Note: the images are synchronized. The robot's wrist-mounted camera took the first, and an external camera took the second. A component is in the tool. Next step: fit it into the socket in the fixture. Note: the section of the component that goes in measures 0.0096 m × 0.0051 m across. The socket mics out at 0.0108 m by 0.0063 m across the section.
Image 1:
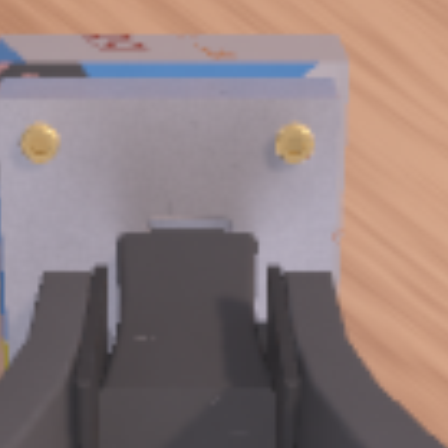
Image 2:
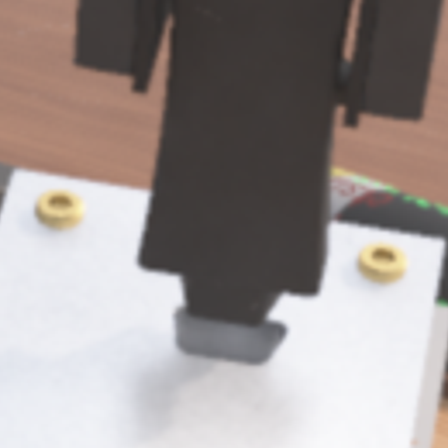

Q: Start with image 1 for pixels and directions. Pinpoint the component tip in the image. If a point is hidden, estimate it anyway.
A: (187, 246)
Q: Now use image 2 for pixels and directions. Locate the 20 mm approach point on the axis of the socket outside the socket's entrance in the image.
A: (246, 168)
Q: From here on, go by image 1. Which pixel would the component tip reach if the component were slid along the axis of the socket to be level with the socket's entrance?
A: (187, 237)
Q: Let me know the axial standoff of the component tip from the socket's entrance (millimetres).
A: 3.1 mm
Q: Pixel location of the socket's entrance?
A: (189, 243)
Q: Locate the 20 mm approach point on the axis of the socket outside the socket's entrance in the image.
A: (189, 305)
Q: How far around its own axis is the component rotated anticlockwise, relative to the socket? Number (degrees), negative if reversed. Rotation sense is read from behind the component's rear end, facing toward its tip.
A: 0.0
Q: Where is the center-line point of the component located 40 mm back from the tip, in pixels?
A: (186, 392)
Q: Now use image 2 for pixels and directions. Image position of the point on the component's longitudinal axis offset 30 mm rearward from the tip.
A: (257, 44)
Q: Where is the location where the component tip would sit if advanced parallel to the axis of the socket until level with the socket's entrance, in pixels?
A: (224, 330)
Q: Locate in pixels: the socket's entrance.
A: (226, 336)
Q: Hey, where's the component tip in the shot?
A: (227, 305)
